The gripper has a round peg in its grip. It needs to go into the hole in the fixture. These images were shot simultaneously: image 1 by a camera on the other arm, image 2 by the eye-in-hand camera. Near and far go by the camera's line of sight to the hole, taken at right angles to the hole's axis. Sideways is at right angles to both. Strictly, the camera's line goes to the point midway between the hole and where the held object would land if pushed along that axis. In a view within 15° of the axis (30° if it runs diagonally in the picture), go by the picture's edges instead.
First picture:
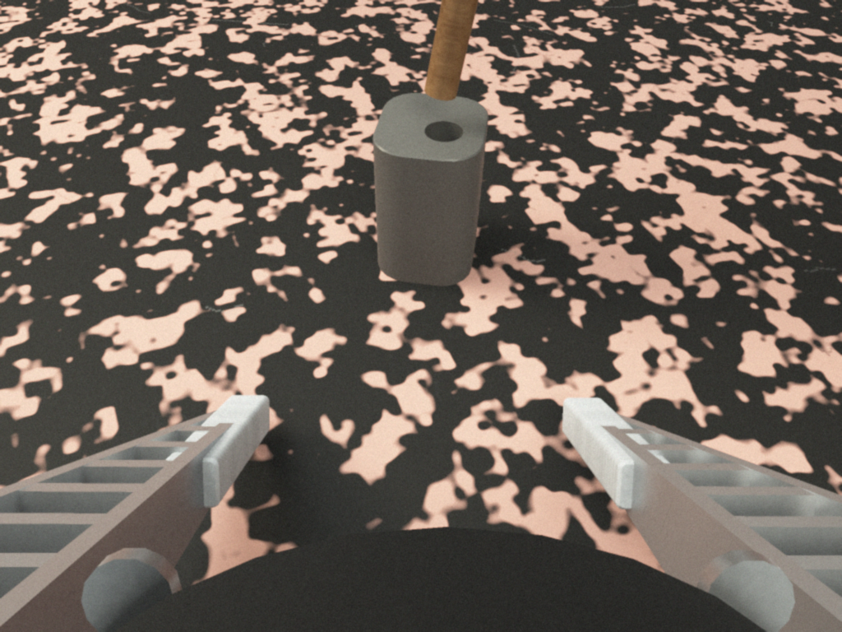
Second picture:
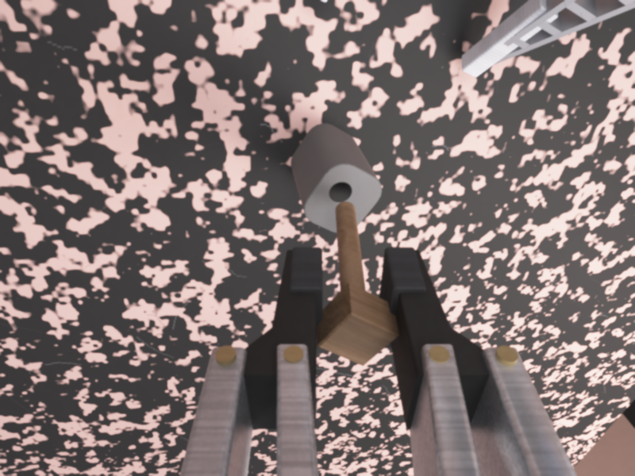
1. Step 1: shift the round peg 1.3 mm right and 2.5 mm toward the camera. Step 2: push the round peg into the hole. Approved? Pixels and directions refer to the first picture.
Not yet. Tilt the round peg's rear end 9 degrees left and 4 degrees toward the camera, pivoting on its leading end. Then make that move, and slide it straight in.
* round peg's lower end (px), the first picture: (440, 92)
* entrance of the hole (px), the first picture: (443, 131)
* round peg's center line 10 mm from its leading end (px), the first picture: (449, 51)
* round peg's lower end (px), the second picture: (345, 210)
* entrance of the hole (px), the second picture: (340, 192)
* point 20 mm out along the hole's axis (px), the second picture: (352, 220)
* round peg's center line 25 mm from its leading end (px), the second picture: (349, 249)
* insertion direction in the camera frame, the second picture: [-0.18, -0.59, 0.78]
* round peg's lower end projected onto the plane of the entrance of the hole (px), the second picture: (340, 198)
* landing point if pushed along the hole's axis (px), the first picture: (438, 125)
